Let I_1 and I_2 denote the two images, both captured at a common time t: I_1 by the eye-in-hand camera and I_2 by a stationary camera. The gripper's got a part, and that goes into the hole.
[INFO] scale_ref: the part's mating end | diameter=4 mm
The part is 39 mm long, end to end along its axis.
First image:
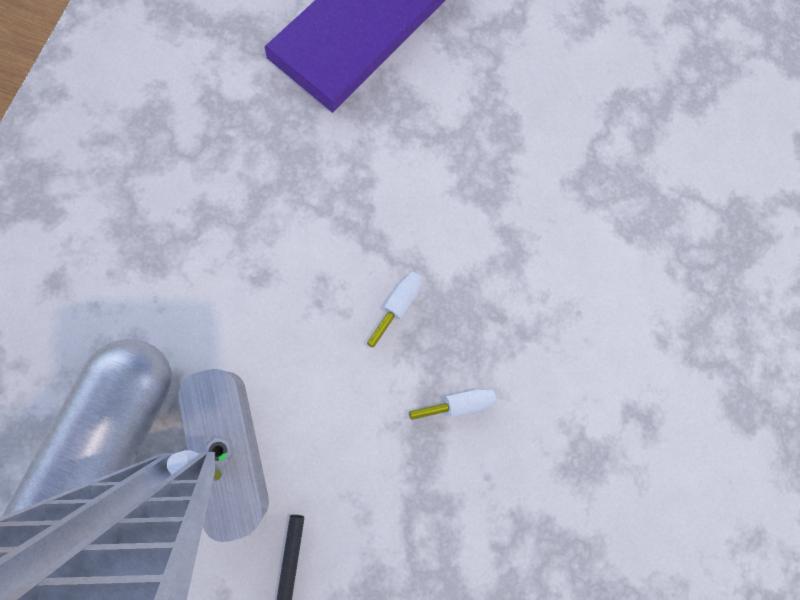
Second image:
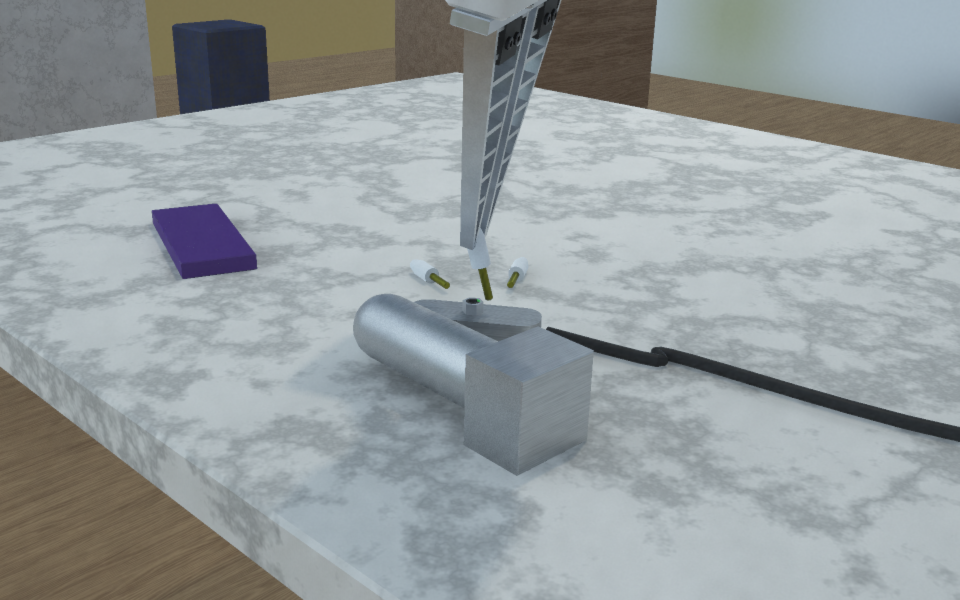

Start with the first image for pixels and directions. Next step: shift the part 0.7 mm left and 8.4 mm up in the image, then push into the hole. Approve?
No. Tilt the part's rear end 5° right and 13° down in the image, pivoting on its leading end. Then make that move, and guide it straight in.
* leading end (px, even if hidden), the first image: (216,475)
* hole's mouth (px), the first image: (217,451)
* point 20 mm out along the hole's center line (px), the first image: (204,457)
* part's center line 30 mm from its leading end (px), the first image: (188,466)
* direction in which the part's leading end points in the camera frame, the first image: [-0.02, 0.41, 0.91]
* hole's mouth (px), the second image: (473,301)
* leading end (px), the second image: (489,299)
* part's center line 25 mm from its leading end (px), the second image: (478,251)
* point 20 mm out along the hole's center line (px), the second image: (473,262)
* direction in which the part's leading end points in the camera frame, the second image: [0.22, 0.91, 0.36]
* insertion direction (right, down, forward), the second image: [-0.03, 0.92, 0.38]
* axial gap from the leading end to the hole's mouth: 2.2 mm
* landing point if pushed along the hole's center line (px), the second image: (489,303)
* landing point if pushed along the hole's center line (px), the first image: (218,474)
